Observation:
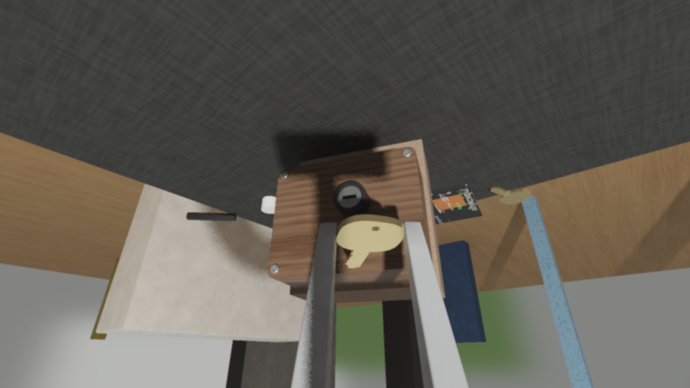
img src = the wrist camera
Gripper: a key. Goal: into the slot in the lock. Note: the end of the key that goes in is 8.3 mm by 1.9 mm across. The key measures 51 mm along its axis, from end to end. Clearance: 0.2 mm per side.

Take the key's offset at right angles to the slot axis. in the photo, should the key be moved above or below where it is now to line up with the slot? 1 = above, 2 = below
1

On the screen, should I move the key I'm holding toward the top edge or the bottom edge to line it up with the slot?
top

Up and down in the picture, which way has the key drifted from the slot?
Down

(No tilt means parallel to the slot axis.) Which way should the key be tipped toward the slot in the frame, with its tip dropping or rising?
rising

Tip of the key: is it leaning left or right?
Left.

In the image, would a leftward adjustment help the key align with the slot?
Yes

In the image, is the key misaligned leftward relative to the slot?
No

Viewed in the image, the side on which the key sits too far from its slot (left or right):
Right
